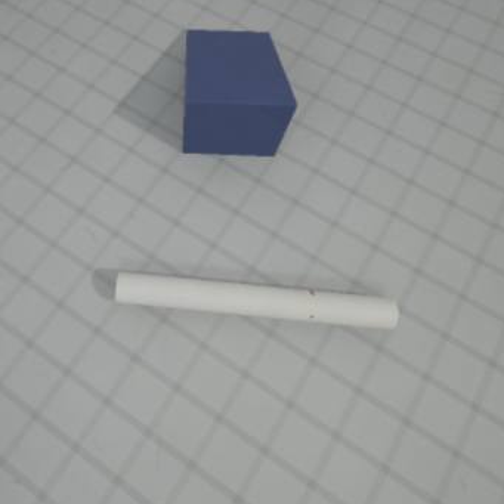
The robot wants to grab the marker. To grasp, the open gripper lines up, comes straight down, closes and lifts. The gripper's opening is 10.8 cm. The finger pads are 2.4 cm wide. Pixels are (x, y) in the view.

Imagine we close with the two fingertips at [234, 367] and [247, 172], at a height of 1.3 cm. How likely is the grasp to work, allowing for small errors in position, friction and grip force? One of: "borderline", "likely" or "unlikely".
borderline
